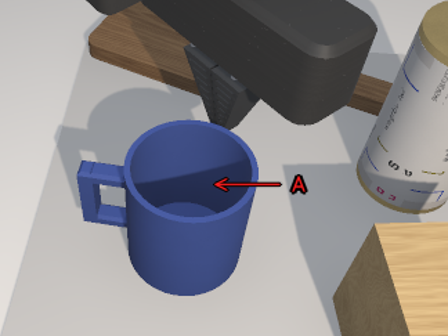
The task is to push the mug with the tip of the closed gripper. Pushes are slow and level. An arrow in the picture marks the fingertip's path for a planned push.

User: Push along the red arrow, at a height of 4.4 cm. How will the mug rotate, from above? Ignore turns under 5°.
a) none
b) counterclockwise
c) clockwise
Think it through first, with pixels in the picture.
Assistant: The push goes from [279, 184] to [215, 184].
In the picture, it goes mostly left.
The center of mass is at [176, 214]. Projected to the push's height, it's at [177, 204].
The push's line passes above the center of mass.
Pushing left, above the center of mass, turns it counterclockwise.
Answer: b
